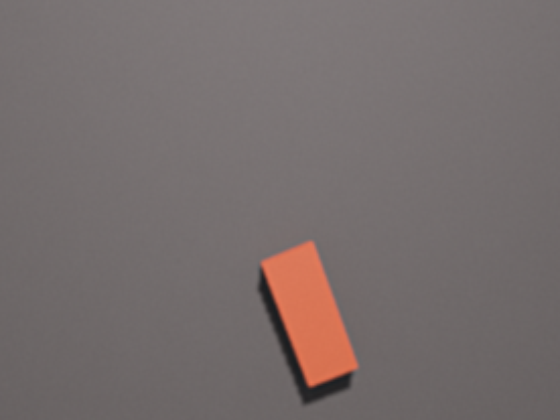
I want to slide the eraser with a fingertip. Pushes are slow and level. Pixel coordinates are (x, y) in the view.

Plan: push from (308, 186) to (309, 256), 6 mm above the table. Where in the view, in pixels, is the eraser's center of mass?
(309, 314)

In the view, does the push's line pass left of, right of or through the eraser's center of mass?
Through it

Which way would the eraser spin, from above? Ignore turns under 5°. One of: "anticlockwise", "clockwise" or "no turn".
no turn
